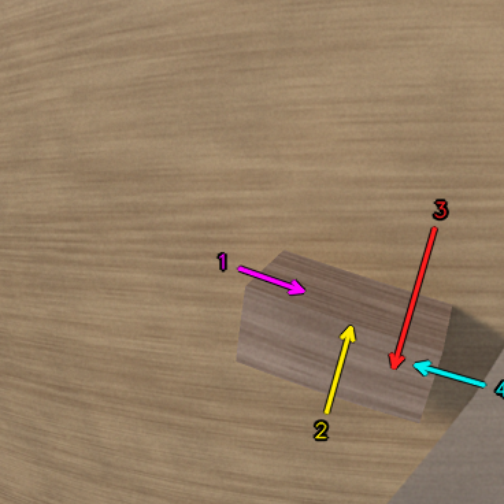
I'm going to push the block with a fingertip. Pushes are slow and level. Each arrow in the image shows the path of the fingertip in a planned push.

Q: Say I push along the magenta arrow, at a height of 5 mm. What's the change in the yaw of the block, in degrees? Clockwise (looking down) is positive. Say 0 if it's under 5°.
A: 0
